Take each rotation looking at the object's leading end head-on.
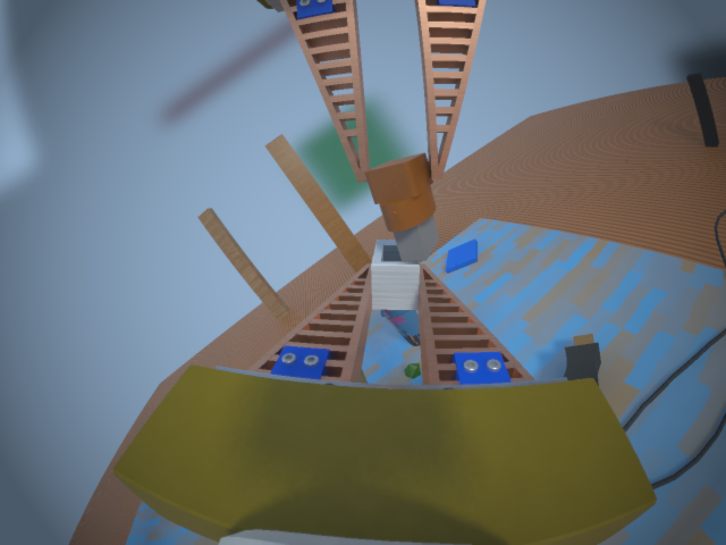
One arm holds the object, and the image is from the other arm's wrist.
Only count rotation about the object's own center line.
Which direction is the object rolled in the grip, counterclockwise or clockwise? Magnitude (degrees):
counterclockwise, 22°

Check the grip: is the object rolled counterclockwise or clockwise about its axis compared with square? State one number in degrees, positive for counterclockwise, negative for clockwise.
22
